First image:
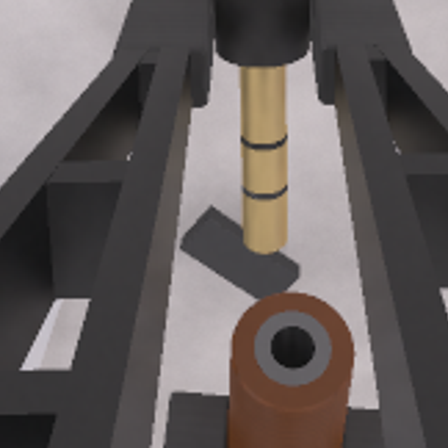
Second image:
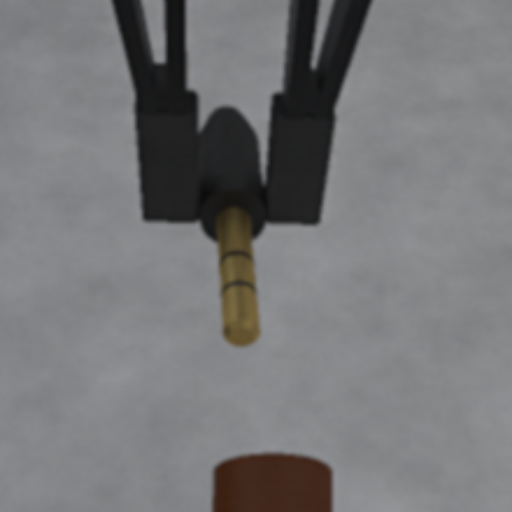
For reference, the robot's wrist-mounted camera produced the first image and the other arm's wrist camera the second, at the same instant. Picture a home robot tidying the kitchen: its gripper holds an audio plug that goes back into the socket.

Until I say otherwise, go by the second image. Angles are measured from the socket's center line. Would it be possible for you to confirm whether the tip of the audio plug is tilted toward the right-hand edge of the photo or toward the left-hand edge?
It is tilted toward the right-hand edge.
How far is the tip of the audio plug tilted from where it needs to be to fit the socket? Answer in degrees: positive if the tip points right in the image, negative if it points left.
+4°
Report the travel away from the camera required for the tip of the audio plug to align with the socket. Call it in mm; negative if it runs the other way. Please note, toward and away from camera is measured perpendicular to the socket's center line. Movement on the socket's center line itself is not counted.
-1
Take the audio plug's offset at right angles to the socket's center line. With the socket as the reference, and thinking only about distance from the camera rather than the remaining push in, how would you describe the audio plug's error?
Further from the camera than the target
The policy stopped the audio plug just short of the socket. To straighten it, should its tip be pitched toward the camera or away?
Its tip should be pitched away from the camera.
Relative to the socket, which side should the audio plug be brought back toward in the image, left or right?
Right
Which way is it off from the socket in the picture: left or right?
Left
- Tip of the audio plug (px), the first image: (265, 244)
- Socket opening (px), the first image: (292, 347)
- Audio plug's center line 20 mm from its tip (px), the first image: (263, 115)
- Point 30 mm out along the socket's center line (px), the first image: (303, 221)
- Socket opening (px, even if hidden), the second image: (272, 470)
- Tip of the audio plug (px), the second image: (241, 337)
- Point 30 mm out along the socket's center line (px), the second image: (272, 298)
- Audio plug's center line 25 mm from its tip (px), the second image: (234, 237)
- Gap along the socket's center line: 23 mm
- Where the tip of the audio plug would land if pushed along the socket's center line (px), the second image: (240, 471)
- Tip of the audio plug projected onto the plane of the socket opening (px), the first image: (260, 339)
